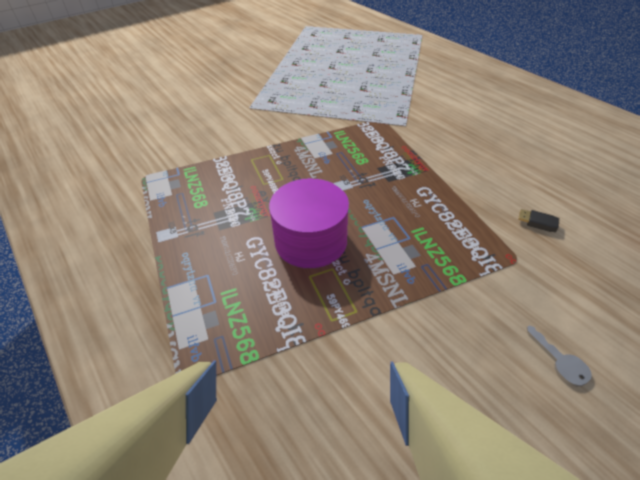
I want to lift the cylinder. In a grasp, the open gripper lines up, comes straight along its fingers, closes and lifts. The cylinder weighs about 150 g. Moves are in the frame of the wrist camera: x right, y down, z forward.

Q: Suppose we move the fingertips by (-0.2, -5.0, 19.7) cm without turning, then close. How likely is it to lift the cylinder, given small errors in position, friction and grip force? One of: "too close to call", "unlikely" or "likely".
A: too close to call

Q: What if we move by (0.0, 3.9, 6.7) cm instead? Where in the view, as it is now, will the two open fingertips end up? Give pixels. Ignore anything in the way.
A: (246, 409) and (369, 410)

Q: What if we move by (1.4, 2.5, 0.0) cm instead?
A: (252, 443) and (426, 445)

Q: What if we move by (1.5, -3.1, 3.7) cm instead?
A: (267, 292) and (408, 292)

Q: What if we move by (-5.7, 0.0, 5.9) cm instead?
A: (138, 343) and (264, 343)

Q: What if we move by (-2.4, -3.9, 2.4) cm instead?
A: (177, 276) and (328, 276)

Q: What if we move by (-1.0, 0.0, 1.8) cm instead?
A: (205, 367) and (361, 367)

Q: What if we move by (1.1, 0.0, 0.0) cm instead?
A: (243, 381) and (417, 382)

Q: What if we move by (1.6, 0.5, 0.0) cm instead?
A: (256, 392) and (430, 393)
